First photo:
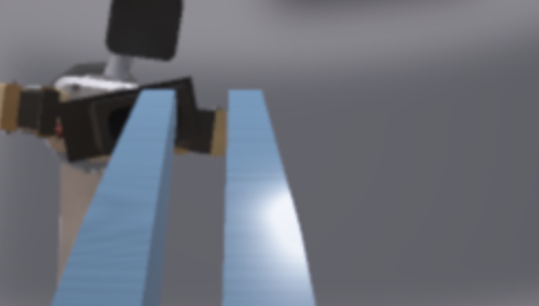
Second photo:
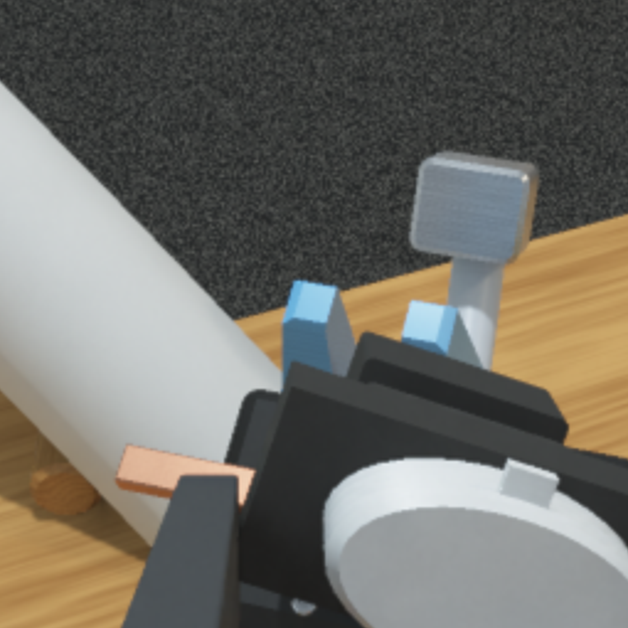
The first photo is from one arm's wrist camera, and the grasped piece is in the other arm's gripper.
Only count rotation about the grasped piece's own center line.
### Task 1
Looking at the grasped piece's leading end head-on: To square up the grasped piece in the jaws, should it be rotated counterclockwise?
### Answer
No
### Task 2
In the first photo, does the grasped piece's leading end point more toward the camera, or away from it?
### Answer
Toward
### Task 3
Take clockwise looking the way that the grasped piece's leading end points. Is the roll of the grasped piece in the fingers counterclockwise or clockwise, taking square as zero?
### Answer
Clockwise
